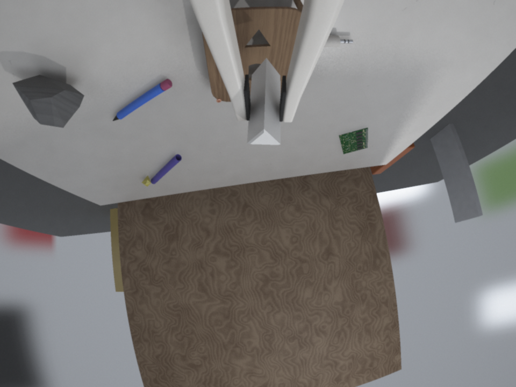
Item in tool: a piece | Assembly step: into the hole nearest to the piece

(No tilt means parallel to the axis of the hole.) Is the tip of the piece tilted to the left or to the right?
The tip is tilted to the right.
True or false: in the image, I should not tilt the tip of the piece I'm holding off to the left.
False
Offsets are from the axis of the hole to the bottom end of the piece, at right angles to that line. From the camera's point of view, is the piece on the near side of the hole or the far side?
The far side.
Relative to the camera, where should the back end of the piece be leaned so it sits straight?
Away from the camera
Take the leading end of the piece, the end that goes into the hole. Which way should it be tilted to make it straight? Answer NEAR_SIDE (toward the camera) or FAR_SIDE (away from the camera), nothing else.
NEAR_SIDE
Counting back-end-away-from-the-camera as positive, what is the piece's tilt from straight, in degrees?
-3 degrees
